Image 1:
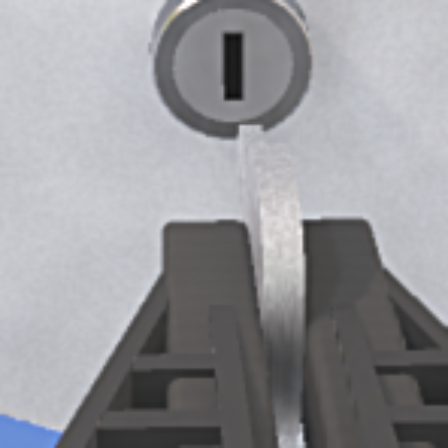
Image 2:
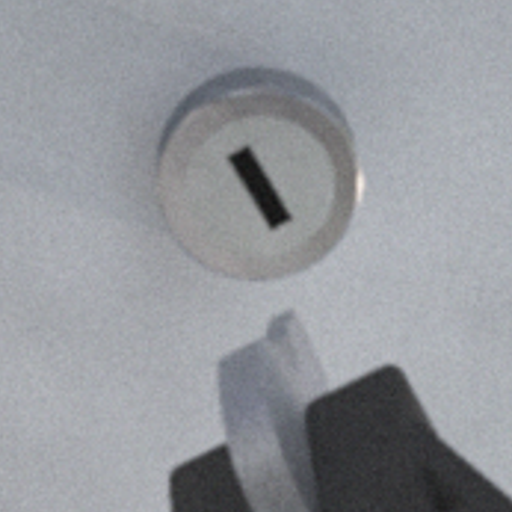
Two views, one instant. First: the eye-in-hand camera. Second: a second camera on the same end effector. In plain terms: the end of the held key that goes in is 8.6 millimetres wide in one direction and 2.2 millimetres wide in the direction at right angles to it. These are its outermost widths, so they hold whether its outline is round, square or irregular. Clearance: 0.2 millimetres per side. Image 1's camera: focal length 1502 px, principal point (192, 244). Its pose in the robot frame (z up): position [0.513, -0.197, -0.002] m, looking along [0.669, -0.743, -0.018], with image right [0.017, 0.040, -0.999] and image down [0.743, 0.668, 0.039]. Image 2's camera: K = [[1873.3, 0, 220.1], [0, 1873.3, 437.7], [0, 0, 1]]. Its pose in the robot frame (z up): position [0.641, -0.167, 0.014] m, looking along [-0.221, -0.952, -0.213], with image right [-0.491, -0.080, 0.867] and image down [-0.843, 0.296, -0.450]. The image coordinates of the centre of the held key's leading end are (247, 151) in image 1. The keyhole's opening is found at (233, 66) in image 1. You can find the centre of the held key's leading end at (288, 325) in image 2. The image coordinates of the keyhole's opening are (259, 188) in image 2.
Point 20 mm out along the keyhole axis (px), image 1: (243, 135)
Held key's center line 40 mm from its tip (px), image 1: (279, 354)
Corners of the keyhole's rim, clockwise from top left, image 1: (222, 32), (243, 31), (243, 100), (223, 100)
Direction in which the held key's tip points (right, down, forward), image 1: [-0.03, -0.47, 0.88]
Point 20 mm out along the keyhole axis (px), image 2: (272, 271)
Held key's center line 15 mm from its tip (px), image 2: (303, 410)
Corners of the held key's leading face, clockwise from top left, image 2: (269, 319), (292, 307), (306, 331), (283, 343)
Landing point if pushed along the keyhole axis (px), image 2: (269, 202)
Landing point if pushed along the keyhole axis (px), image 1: (232, 52)

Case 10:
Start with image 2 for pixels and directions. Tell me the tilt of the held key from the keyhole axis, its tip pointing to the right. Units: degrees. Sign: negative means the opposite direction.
0

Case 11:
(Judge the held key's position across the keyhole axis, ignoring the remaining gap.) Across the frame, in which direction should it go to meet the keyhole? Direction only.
left

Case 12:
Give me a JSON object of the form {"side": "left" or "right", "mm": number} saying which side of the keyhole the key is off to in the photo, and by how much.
{"side": "right", "mm": 0.7}

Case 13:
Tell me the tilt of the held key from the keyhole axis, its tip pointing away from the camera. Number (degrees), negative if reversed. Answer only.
-1

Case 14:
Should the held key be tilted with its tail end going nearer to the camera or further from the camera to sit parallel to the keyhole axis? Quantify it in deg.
Nearer, 1°

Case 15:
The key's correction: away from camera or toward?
Toward the camera.

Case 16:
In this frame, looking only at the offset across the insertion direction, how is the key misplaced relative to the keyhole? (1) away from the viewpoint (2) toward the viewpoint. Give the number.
1
